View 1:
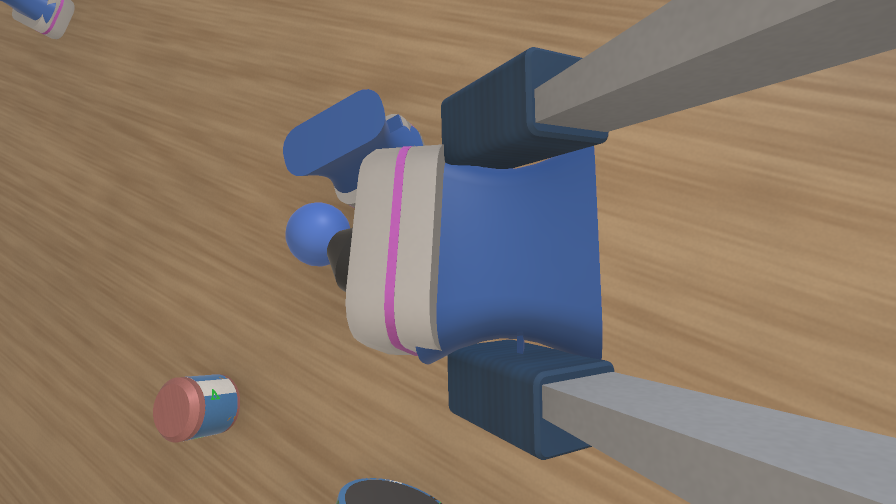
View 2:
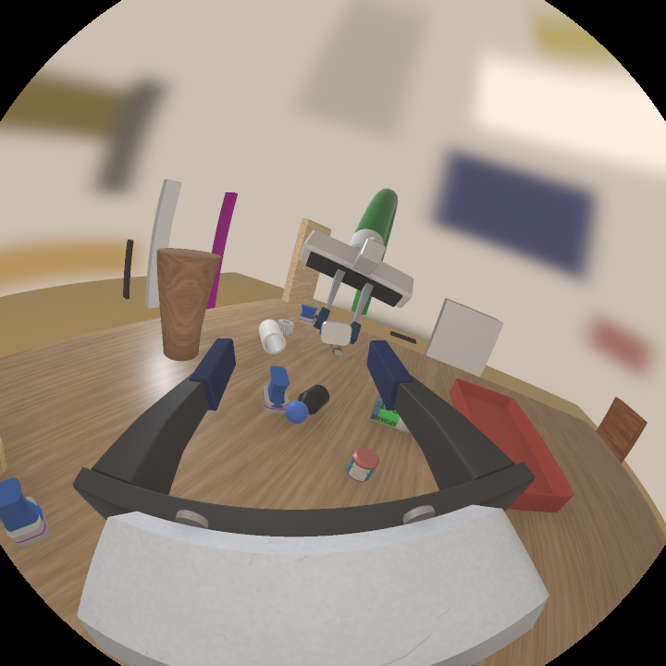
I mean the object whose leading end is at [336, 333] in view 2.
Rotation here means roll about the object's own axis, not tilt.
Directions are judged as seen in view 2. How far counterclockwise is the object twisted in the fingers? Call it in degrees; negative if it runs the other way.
18

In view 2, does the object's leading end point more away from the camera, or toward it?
toward

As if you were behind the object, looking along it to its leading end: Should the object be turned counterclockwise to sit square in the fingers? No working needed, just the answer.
yes
